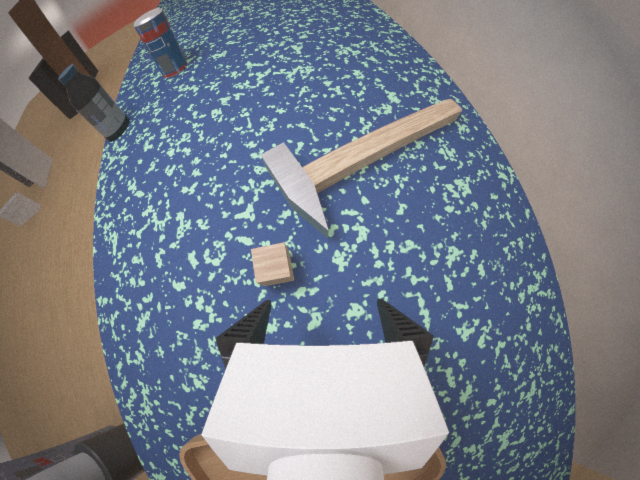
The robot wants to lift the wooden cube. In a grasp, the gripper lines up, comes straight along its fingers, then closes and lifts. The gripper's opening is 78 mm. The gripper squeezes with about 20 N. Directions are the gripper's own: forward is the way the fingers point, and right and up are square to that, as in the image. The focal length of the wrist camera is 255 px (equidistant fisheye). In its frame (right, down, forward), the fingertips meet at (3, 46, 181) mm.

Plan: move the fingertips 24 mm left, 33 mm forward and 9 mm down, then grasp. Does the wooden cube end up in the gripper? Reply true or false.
false

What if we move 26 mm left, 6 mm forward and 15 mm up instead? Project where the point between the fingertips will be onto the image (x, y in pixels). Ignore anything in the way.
(287, 281)

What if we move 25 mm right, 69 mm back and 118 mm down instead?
(355, 458)

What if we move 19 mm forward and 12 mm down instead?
(324, 301)
